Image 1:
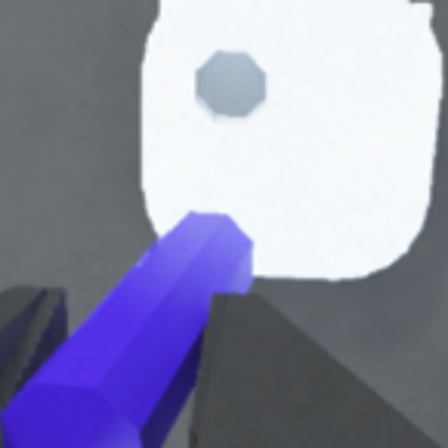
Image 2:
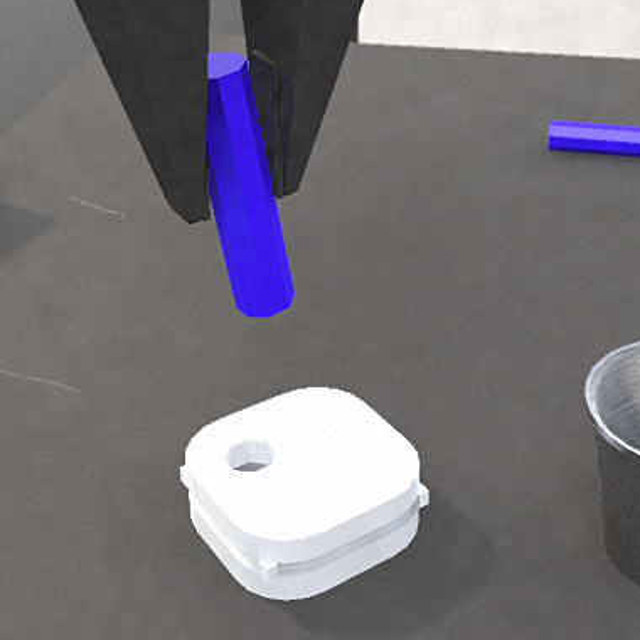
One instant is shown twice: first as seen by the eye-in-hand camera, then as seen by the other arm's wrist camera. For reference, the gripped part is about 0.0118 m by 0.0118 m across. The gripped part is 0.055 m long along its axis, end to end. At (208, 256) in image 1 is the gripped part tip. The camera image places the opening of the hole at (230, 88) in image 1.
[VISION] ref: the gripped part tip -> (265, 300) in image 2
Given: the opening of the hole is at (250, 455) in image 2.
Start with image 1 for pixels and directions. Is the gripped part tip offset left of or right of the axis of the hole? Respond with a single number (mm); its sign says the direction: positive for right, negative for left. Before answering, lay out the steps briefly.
Leading end at (208, 256), hole at (230, 88)
Gap along the axis ≈ 51.4 mm
Pushed straight in, it lands at (226, 166)
Its miss has a component of 6.0 px left
Scale that way ≈ 5.89 px/mm
Offset = 6.0 / 5.89 = 1.0 mm
=> -1.0
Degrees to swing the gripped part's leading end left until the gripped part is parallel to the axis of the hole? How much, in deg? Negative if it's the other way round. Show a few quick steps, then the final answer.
Leading end at (208, 256)
50 mm back along its center line: (88, 424)
If it were straight, that would be at (172, 436)
The difference has a component of 83.8 px left
At about 11.84 px/mm, that's 83.8 / 11.84 = 7.1 mm
Its back end leans asin(7.1 / 50) = 8° that way, so its leading end points right
=> 8
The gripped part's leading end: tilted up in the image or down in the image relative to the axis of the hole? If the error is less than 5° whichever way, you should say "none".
none
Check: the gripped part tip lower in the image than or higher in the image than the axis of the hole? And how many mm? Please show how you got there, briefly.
Leading end at (208, 256), hole at (230, 88)
Gap along the axis ≈ 51.4 mm
Pushed straight in, it lands at (226, 166)
Its miss has a component of 78.2 px down in the image
Scale that way ≈ 5.93 px/mm
Offset = 78.2 / 5.93 = 13.2 mm
=> 13.2 mm lower
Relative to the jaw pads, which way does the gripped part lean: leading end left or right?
Right
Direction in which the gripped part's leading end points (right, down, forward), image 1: [0.14, -0.38, 0.92]
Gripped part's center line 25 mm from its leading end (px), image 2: (243, 202)
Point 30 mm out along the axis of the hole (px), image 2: (243, 354)
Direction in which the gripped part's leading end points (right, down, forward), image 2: [0.09, 0.83, 0.54]
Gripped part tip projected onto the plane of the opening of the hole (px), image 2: (276, 485)
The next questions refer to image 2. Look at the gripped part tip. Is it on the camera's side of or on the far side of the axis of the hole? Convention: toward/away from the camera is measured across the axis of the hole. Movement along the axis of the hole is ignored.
Camera's side
